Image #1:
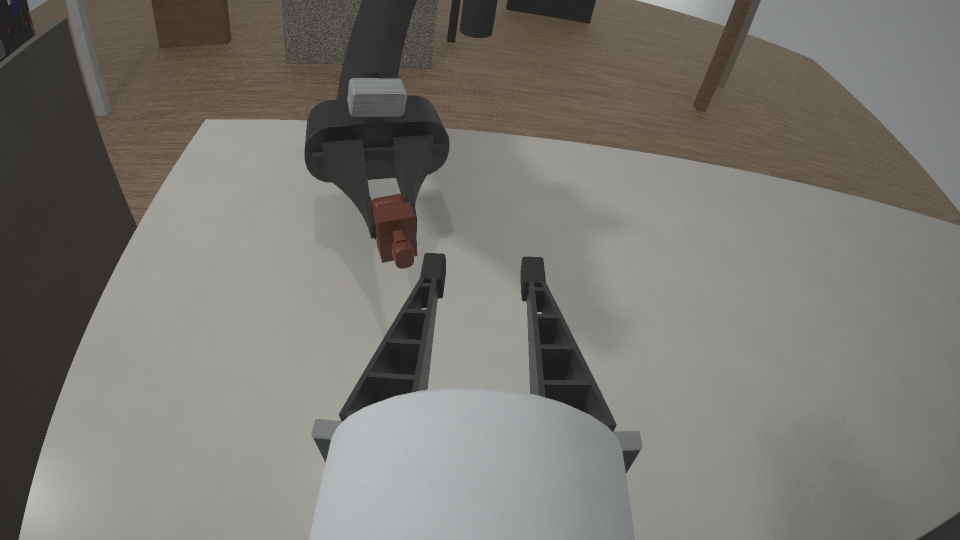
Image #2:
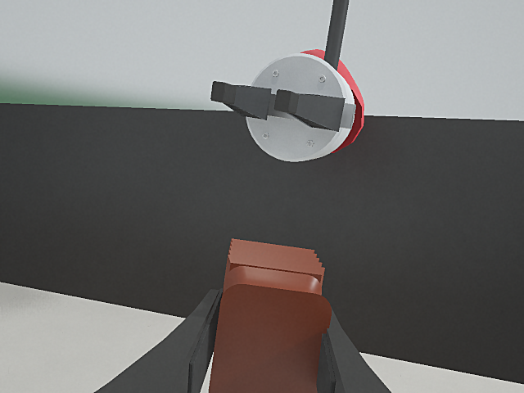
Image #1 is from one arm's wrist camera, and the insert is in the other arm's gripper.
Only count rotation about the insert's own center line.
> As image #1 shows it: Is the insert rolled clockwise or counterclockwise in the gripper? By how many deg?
Counterclockwise, 3°

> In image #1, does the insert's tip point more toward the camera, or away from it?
Toward
